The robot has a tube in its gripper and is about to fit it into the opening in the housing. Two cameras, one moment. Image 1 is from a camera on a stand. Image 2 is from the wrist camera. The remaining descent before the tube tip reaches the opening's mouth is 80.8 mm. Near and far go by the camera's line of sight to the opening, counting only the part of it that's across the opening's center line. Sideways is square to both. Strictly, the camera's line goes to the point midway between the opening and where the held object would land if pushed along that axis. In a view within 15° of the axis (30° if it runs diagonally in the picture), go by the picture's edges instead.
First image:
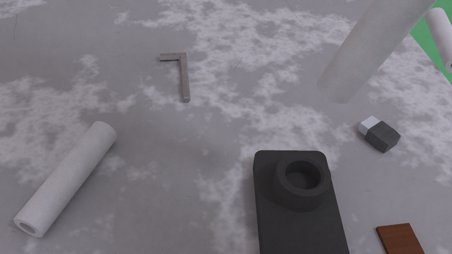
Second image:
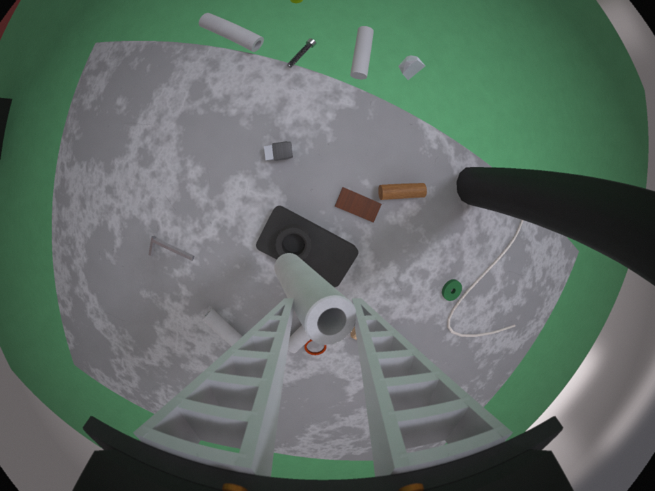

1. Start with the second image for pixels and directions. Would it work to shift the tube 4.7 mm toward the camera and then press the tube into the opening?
No. That move goes the wrong way. Tilt the tube's tail end 12° left and 10° away from the camera, pivoting on its tip. Shift the tube 4.7 mm away from the camera. Then guide it straight in.
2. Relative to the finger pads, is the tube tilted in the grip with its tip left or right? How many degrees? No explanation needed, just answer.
Left, 18°
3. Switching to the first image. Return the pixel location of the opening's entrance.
(303, 172)
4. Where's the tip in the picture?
(335, 88)
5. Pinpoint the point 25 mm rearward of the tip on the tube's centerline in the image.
(357, 59)
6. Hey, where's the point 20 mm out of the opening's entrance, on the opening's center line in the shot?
(308, 155)
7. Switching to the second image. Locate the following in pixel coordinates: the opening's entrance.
(293, 245)
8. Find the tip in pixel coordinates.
(288, 267)
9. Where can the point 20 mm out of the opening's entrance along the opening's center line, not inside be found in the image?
(292, 250)
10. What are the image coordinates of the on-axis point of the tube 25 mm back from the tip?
(294, 275)
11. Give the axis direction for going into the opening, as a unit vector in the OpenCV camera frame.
[-0.07, -0.27, 0.96]
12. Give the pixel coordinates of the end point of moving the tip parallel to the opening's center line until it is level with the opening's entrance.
(293, 241)
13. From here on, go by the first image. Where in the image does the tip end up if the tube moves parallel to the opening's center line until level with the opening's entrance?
(308, 170)
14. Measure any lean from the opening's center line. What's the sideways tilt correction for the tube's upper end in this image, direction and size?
Left, 15°
